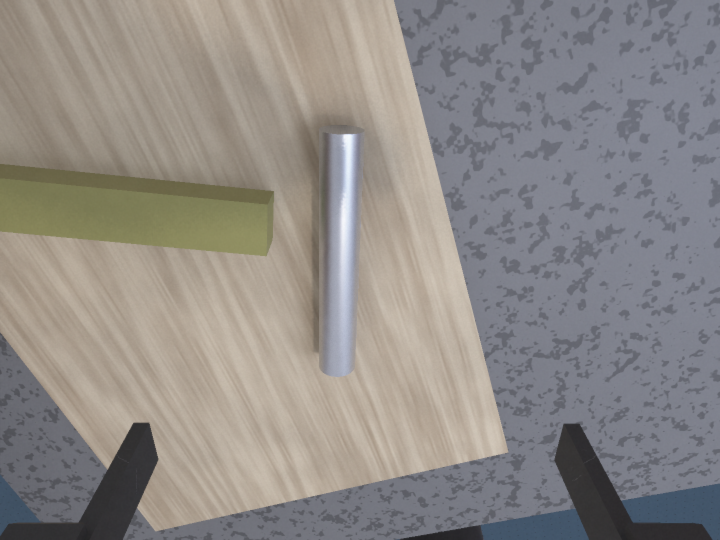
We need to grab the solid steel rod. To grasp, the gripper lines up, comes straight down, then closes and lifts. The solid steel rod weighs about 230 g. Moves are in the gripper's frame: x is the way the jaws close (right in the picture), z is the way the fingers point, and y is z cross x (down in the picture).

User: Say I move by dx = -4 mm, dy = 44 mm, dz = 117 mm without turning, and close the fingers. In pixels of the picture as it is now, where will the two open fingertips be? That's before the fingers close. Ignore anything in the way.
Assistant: [250, 324] and [447, 324]

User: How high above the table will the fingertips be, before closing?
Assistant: 4 mm

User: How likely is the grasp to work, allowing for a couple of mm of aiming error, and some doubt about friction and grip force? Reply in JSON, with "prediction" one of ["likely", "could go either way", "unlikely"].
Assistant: {"prediction": "likely"}

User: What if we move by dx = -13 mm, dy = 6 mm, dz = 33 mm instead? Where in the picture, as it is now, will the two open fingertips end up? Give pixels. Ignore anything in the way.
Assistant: [153, 370] and [471, 371]

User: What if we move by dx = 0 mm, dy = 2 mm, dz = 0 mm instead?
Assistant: [157, 444] and [555, 445]

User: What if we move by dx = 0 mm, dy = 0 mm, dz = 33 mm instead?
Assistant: [195, 355] and [518, 355]

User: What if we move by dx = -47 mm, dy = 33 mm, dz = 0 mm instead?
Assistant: [2, 529] and [360, 529]

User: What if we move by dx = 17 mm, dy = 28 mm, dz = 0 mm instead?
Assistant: [240, 516] and [603, 516]

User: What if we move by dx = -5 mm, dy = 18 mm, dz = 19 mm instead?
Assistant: [172, 433] and [505, 434]
